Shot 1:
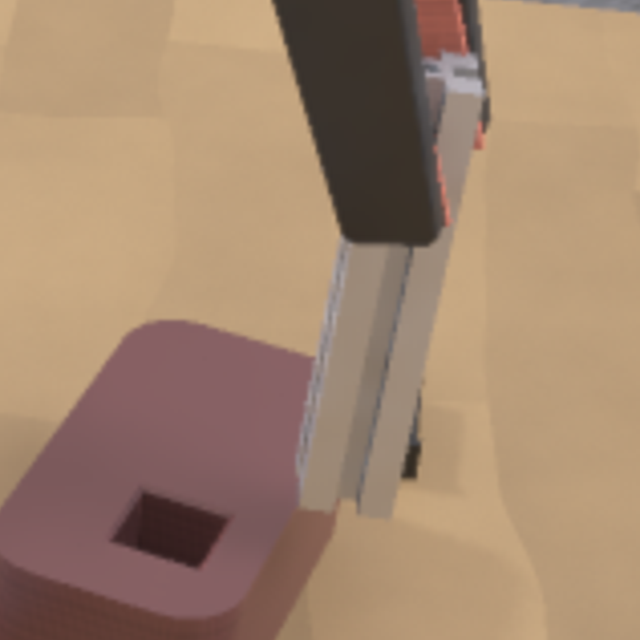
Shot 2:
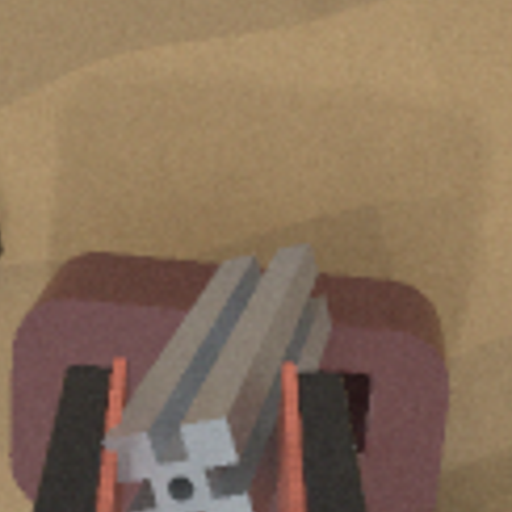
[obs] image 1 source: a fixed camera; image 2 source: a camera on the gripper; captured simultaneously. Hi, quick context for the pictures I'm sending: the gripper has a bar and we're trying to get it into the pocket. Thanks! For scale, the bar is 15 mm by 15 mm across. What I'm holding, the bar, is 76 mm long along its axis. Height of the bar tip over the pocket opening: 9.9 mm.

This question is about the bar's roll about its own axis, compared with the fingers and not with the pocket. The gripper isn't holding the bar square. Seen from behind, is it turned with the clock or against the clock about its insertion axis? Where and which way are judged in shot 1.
It's turned against the clock.
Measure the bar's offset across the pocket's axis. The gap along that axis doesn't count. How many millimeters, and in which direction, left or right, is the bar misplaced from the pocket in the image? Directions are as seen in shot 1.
26.7 mm, right
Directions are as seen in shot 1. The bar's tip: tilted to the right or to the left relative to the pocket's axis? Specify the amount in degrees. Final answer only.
2 deg left
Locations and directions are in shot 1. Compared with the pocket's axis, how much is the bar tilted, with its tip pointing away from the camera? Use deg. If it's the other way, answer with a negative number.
-5
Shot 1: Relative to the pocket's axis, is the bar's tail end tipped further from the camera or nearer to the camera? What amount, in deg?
5 deg further
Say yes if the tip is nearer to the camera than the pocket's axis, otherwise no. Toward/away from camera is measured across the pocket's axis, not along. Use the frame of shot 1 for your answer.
No
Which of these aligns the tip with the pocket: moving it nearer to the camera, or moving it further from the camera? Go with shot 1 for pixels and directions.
Nearer
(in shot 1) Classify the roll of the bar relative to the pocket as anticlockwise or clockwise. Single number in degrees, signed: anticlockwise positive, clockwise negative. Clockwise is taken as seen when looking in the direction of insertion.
20
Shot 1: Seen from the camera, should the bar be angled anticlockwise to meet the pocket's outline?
No
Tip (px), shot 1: (342, 488)
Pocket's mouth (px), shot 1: (171, 526)
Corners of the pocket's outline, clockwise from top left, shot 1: (144, 486), (230, 513), (198, 566), (110, 538)
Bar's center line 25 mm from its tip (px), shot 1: (370, 356)
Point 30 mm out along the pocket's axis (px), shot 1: (190, 376)
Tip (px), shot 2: (278, 293)
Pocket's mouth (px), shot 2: (325, 411)
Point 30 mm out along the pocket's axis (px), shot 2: (321, 488)
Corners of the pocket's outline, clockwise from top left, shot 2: (286, 368), (372, 376), (363, 454), (279, 446)
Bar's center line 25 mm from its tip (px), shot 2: (253, 342)
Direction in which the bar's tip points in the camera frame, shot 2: [0.19, -0.26, 0.95]
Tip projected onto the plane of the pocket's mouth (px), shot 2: (281, 275)
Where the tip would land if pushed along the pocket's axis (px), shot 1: (334, 536)
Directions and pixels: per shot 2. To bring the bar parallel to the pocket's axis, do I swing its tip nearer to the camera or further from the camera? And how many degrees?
1 deg nearer
